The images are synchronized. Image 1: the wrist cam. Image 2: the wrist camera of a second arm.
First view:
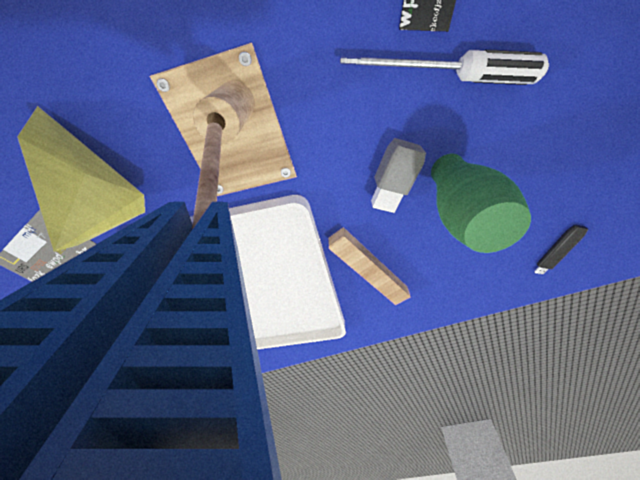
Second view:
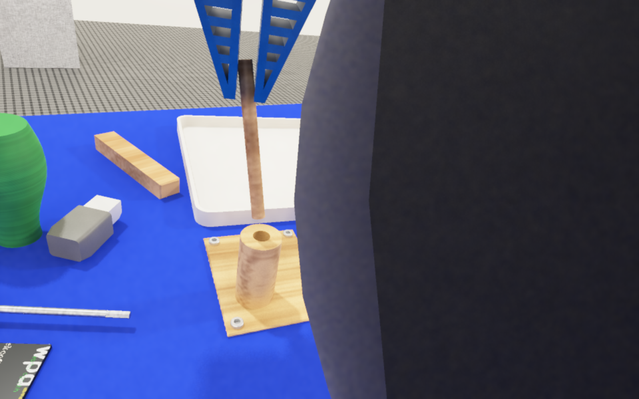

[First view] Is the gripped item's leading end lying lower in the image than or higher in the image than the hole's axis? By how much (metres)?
0.0000 m
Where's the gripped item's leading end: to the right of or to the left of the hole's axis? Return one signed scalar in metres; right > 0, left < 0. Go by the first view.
0.0025
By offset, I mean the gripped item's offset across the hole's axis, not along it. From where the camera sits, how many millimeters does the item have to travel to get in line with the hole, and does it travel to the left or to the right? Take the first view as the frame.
2.5 mm, to the left
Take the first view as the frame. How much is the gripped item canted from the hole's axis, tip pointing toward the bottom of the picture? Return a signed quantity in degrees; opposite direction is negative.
-12.5
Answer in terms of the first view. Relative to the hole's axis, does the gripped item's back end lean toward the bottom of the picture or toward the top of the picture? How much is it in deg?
Down, 12.5°
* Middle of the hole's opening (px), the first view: (216,121)
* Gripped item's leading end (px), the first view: (214,129)
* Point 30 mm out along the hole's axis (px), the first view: (192,146)
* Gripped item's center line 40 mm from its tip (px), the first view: (207,193)
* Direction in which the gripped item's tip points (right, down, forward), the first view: [-0.17, -0.76, 0.62]
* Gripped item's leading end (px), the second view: (258,216)
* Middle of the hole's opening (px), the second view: (261,236)
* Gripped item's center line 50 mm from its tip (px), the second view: (249,108)
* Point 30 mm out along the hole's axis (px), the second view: (268,182)
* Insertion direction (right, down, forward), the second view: [-0.17, 0.84, 0.52]
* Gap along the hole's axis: 0.0111 m
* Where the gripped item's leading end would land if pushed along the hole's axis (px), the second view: (256,235)
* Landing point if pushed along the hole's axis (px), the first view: (221,121)
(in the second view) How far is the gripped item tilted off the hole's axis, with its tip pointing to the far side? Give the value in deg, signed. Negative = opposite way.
-11.9
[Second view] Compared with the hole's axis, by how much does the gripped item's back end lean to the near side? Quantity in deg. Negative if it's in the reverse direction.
-11.9
